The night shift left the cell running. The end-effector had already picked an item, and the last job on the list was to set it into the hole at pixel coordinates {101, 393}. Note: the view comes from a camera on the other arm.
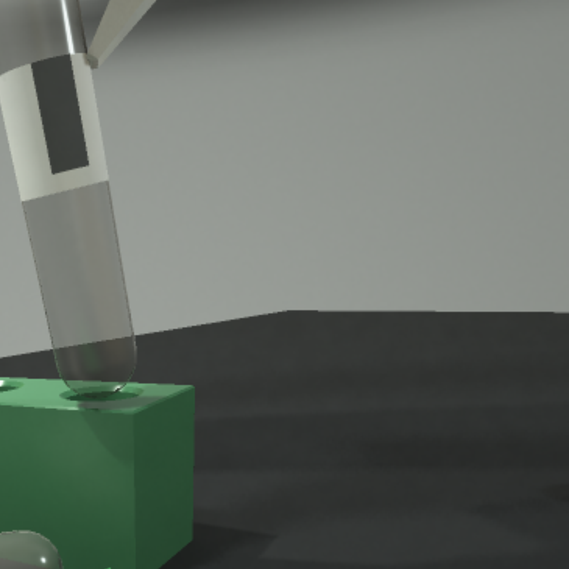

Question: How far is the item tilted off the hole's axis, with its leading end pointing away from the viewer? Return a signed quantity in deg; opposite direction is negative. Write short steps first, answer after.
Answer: If it were straight, the item would be seen about 80° from end-on
It's seen about 75° from end-on
Its rear end leans 80 - 75 = 5° toward the viewer, so its leading end points away from the viewer
So: 5

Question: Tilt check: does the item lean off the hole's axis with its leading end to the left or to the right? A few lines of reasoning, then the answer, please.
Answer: Leading end at [103, 395]
50 mm back along its center line: [76, 252]
If it were straight, that would be at [98, 248]
The difference has a component of 22.5 px to the left
At about 2.97 px/mm, that's 22.5 / 2.97 = 7.6 mm
Its rear end leans asin(7.6 / 50) = 9° that way, so its leading end points to the right
So: Right

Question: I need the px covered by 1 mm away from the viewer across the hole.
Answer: 0.4

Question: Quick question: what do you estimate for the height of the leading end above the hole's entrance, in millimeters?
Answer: 3.2 mm

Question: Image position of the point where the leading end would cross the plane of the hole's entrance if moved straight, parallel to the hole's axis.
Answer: [103, 404]
